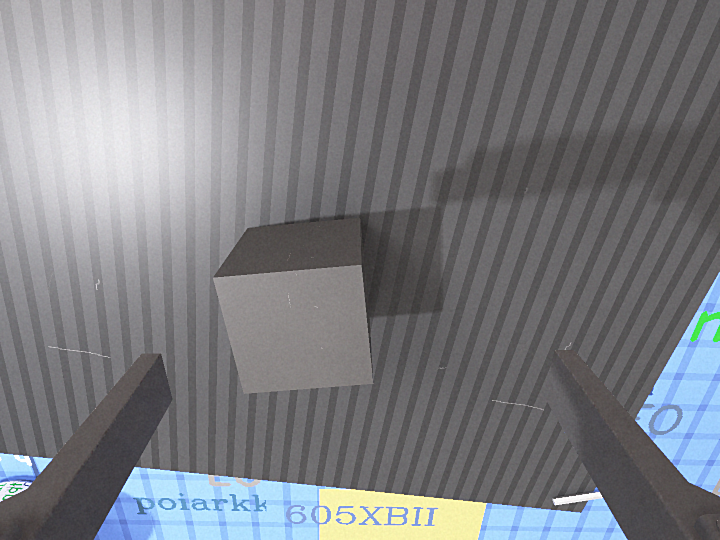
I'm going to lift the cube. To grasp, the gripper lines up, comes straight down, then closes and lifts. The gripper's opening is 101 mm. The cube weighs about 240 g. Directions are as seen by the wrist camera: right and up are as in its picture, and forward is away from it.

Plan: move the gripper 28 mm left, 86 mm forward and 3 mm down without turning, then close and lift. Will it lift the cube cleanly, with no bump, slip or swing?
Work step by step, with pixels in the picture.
Open fingertips: (190, 336) and (406, 334)
Their height above the table: 61 mm
Way in: clear.
The fingers overlap it by 3 mm from their tips.
Width at the pads: 65 mm
Once gripped, the pads press on it about 5° from head-on.
Weight: about 240 g
Center of mass: (305, 300), 4 mm horizontally from the middle of where it's gripped
The pads can hold that.
Answer: Yes
